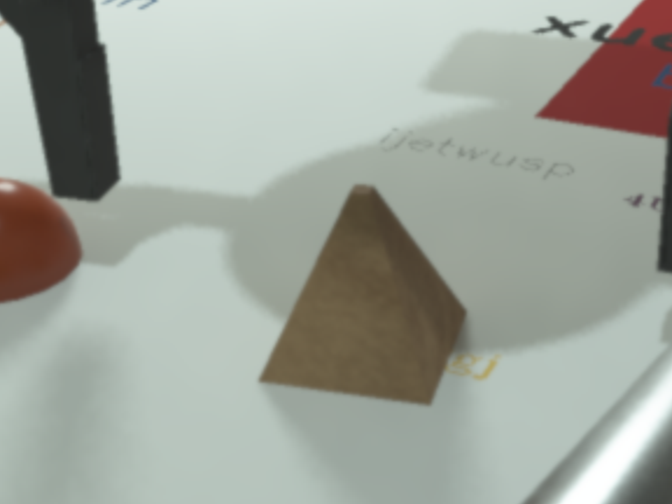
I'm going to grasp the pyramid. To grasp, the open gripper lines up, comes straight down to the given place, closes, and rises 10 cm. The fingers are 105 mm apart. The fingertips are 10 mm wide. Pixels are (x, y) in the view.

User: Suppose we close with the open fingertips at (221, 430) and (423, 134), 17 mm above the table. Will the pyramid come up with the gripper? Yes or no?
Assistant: Yes
